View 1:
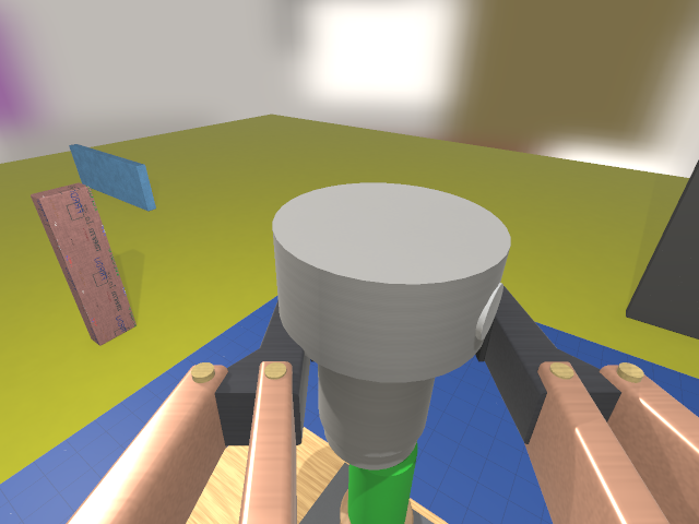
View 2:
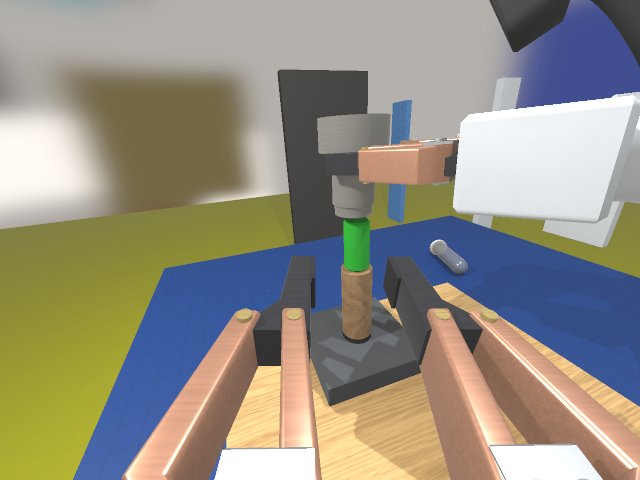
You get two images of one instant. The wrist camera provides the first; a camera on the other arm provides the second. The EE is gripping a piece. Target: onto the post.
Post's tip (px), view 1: [384, 439]
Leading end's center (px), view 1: [370, 424]
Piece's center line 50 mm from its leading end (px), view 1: [380, 313]
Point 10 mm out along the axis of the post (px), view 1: [386, 421]
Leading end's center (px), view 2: [353, 213]
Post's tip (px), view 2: [356, 219]
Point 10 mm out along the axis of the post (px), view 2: [356, 209]
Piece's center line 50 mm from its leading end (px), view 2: [353, 155]
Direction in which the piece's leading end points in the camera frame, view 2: [0.05, 0.93, 0.37]
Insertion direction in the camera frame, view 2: [0.05, 0.92, 0.38]
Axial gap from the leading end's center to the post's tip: 7.7 mm
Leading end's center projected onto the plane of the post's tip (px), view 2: [353, 221]
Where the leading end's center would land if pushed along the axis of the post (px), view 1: [369, 438]
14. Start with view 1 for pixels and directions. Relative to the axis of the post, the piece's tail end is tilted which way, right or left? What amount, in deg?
Right, 0.6°
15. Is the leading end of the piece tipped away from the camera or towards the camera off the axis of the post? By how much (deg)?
0.0°
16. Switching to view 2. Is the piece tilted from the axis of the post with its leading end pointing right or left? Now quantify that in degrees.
Left, 0.3°
